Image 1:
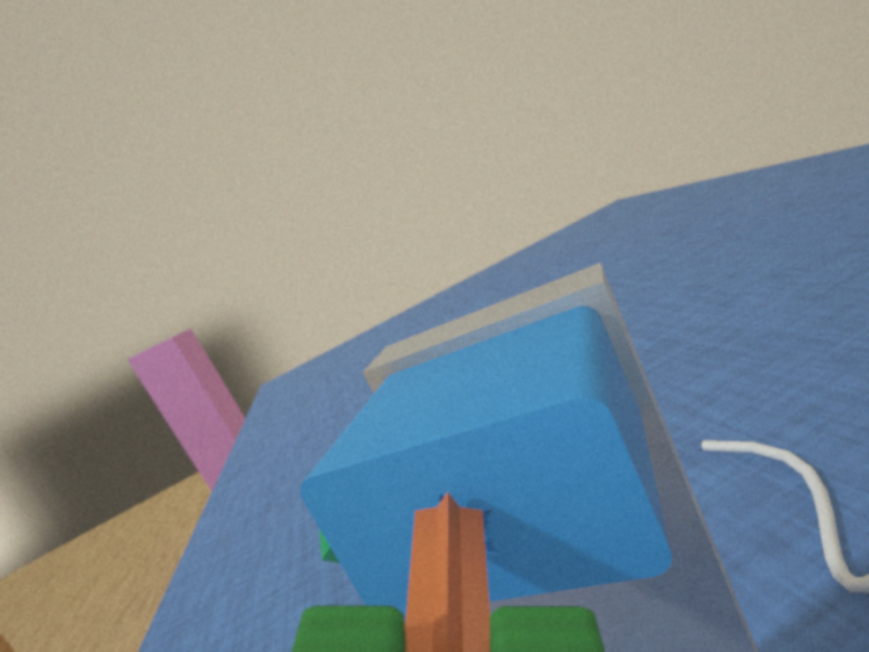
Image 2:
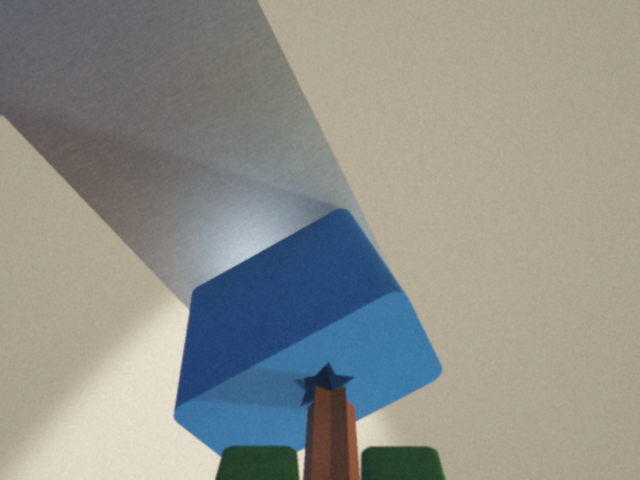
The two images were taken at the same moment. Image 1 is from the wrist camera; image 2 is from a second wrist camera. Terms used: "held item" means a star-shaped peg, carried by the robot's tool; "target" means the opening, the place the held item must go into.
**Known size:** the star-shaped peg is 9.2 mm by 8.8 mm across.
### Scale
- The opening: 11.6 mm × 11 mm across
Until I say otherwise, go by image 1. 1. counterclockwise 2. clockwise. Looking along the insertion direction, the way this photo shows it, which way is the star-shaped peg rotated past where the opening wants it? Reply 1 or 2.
2
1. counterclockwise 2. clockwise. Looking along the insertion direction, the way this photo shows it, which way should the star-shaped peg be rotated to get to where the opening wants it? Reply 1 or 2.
1
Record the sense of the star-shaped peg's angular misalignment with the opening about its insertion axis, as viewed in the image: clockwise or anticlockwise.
clockwise
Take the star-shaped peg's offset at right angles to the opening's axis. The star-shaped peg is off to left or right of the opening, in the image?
Left
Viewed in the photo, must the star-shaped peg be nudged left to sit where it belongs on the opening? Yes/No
No
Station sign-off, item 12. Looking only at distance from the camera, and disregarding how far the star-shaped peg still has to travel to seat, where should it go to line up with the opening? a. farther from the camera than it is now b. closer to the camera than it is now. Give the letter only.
a
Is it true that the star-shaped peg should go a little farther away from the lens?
Yes
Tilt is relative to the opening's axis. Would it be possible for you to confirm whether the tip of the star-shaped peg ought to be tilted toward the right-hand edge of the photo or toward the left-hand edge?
It ought to be tilted toward the right-hand edge.
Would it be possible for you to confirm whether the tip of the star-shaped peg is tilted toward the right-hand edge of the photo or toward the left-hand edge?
It is tilted toward the left-hand edge.
